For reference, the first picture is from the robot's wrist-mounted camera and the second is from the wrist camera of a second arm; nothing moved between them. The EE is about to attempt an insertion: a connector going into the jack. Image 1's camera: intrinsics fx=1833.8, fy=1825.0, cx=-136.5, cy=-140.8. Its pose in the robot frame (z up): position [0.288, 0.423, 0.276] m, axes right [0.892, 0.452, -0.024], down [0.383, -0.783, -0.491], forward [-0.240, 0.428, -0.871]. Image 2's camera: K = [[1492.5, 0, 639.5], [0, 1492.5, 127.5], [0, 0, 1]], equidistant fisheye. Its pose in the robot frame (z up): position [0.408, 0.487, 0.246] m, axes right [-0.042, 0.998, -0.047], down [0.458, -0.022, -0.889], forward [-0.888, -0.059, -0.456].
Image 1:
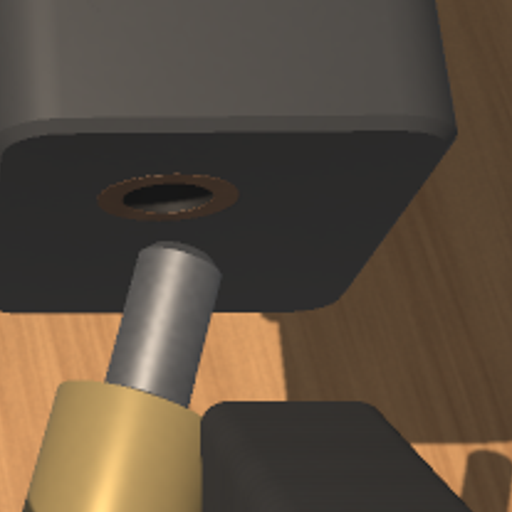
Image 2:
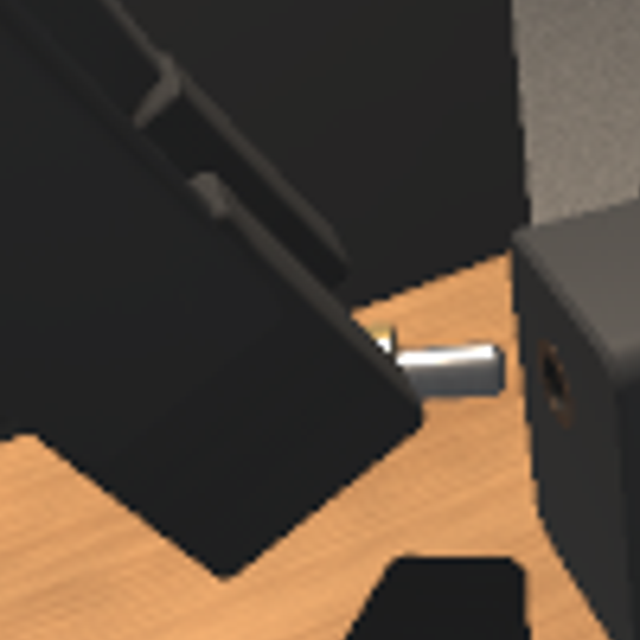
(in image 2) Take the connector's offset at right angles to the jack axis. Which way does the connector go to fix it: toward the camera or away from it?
Away from the camera, 2.5 mm.

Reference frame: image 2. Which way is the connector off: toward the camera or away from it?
Toward the camera, 2.5 mm.

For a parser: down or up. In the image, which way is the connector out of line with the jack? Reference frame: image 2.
up

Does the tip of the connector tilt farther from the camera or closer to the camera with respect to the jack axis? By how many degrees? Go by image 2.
15° closer

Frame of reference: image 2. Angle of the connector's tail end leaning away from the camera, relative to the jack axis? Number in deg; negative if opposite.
15

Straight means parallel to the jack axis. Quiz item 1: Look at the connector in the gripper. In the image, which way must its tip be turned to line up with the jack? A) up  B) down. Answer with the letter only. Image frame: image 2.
A
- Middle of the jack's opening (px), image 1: (167, 197)
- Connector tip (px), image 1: (183, 253)
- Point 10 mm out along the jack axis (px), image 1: (179, 341)
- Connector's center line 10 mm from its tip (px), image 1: (145, 399)
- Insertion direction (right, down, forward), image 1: [0.00, -0.87, 0.49]
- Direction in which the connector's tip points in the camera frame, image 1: [0.32, -0.83, 0.46]
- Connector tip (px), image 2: (504, 367)
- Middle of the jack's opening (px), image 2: (555, 383)
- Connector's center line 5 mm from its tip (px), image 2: (455, 371)
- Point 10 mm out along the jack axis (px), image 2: (463, 410)
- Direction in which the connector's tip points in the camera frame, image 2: [0.99, -0.09, 0.07]
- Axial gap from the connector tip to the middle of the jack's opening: 5.2 mm
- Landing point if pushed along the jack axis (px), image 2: (552, 353)
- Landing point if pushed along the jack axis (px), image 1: (176, 178)
